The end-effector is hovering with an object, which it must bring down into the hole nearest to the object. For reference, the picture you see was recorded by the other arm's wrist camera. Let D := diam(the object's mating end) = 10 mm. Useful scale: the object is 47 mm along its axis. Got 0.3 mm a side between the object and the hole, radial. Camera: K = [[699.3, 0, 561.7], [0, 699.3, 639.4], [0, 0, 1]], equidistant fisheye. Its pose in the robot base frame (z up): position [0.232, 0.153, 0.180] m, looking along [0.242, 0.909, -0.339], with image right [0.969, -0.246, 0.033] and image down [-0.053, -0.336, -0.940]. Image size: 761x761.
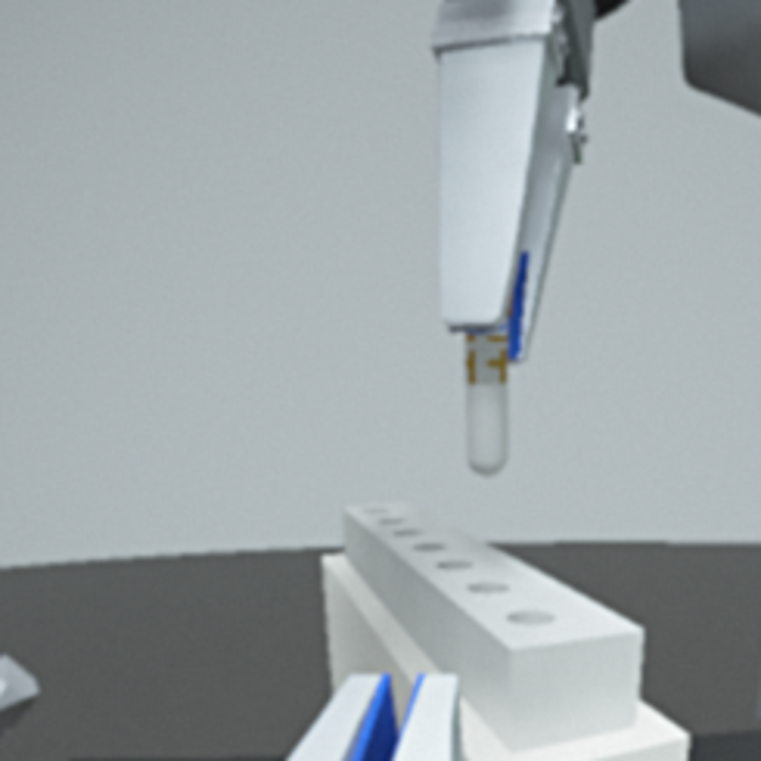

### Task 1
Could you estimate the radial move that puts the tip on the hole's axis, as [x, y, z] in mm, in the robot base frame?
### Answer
[-0.7, -6.9, 0.0]
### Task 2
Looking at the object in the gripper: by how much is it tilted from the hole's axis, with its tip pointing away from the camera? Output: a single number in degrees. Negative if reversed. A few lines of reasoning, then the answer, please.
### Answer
If it were straight, the object would be seen about 84° from end-on
It's seen about 77° from end-on
Its top leans 84 - 77 = 7° nearer to the camera, so its tip points further from the camera
Answer: +7
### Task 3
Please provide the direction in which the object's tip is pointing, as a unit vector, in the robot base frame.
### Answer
[0.05, 0.11, -0.99]
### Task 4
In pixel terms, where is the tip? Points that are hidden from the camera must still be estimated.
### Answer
(487, 475)
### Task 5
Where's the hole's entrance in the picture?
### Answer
(488, 588)
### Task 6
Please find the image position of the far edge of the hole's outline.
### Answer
(488, 582)
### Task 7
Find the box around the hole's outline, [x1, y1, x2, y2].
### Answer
[466, 582, 509, 594]
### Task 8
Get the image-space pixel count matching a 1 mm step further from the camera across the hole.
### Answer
1.1
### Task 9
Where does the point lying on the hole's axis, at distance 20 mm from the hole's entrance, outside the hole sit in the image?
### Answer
(488, 506)
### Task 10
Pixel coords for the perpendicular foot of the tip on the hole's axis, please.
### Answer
(488, 479)
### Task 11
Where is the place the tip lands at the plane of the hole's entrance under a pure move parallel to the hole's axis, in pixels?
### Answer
(486, 580)
